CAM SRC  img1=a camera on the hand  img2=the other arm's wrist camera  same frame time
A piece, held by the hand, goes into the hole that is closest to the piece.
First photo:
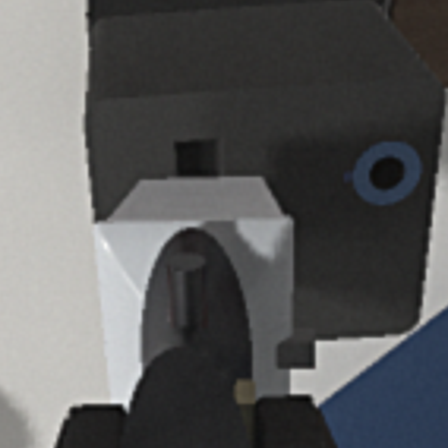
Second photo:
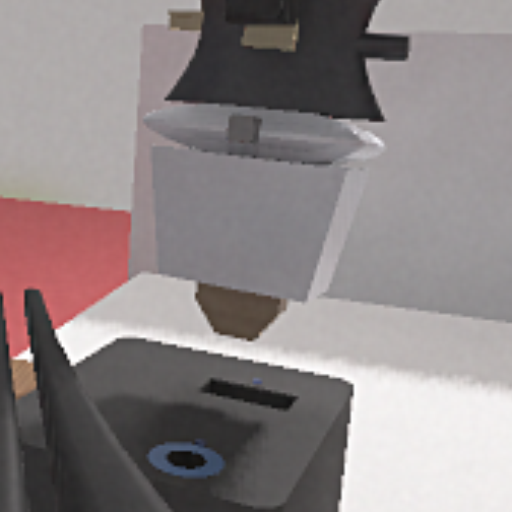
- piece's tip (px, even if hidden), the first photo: (205, 230)
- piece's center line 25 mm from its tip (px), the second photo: (253, 214)
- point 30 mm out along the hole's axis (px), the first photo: (212, 262)
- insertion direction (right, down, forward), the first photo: [-0.02, -0.58, 0.81]
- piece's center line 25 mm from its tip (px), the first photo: (201, 296)
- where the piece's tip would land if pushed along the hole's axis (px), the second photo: (231, 390)
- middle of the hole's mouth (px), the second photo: (247, 393)
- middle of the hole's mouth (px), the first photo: (199, 186)

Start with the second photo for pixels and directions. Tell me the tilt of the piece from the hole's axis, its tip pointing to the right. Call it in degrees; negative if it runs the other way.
-3.2

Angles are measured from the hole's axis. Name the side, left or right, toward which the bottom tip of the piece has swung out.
left

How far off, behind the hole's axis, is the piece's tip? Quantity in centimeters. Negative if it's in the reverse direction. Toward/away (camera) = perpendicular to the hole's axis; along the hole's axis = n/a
0.1
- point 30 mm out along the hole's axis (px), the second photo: (260, 250)
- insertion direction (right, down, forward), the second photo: [-0.04, 0.98, 0.21]
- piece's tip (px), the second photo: (235, 336)
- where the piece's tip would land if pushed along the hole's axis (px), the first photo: (200, 202)
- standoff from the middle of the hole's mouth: 1.2 cm

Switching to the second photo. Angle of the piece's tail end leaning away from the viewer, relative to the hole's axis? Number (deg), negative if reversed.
5.0
